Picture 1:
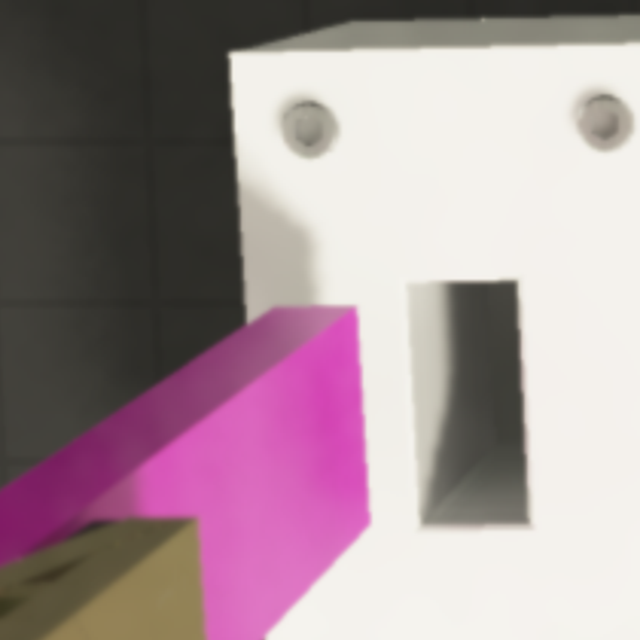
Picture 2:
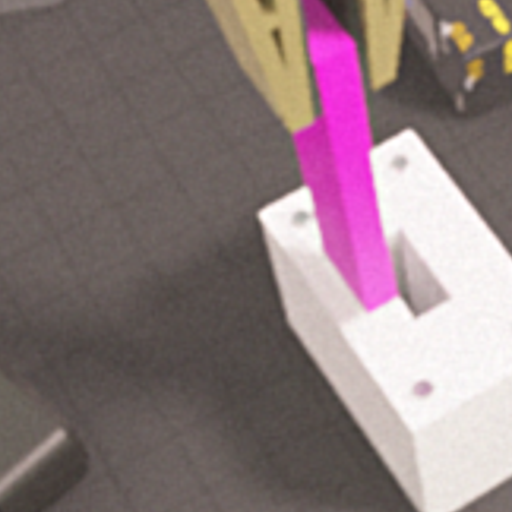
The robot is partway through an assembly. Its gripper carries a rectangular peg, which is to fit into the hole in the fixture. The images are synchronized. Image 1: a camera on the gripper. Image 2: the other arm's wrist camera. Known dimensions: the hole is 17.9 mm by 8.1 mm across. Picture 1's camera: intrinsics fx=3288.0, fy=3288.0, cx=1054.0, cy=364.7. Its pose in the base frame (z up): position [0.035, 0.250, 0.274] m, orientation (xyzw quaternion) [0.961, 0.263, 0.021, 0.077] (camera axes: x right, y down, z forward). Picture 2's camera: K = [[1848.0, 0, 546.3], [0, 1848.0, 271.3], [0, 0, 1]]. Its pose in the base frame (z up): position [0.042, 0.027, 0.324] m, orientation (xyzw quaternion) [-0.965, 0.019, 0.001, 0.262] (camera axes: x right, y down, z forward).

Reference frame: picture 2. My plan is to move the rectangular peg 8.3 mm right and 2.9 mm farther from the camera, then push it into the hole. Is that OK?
Yes. It's already straight, so go ahead.

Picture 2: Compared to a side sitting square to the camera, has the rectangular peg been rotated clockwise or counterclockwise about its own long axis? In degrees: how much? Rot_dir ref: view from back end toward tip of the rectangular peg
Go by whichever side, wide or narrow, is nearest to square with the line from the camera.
21 degrees counterclockwise
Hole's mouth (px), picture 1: (467, 404)
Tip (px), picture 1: (323, 416)
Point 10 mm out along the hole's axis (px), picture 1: (441, 429)
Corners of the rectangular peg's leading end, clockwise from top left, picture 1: (274, 306), (358, 304), (371, 524), (288, 526)
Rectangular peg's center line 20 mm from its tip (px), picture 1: (250, 478)
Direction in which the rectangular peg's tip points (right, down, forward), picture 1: [0.01, -0.18, 0.98]
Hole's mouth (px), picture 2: (407, 272)
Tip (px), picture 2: (359, 274)
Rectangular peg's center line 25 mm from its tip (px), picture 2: (343, 200)
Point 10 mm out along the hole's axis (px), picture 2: (402, 243)
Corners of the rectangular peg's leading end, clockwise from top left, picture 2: (321, 250), (350, 233), (397, 299), (368, 316)
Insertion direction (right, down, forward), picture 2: [0.01, 0.51, 0.86]
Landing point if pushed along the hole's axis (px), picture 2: (363, 294)
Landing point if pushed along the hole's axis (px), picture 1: (344, 399)

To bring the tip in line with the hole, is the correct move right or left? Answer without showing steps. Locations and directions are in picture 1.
Right

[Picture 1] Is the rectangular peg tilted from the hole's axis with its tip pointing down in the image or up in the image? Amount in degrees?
1 degree up
